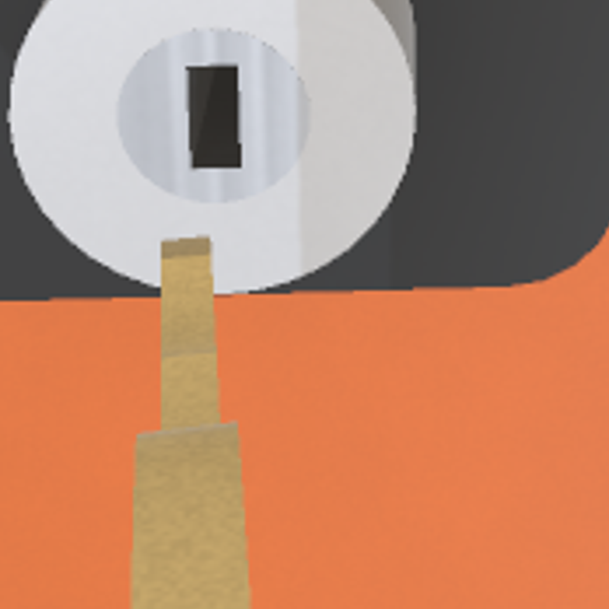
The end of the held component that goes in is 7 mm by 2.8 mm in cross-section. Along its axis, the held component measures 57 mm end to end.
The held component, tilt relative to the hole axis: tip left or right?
left
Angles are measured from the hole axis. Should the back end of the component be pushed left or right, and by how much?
Left, 7°
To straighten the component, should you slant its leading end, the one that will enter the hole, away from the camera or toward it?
toward
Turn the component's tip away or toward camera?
toward
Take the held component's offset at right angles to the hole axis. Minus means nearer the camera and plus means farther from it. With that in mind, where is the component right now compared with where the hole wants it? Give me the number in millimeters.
+1.1 mm
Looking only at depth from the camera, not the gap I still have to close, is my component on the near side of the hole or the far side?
It's on the far side.
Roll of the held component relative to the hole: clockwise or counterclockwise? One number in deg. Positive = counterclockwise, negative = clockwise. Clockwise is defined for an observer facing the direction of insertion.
0
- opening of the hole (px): (214, 117)
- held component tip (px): (187, 254)
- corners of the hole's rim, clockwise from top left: (186, 65), (238, 64), (241, 167), (190, 168)
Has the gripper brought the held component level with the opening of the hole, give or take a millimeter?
no
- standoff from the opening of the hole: 14.7 mm
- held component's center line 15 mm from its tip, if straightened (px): (149, 421)
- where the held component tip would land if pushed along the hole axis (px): (214, 132)
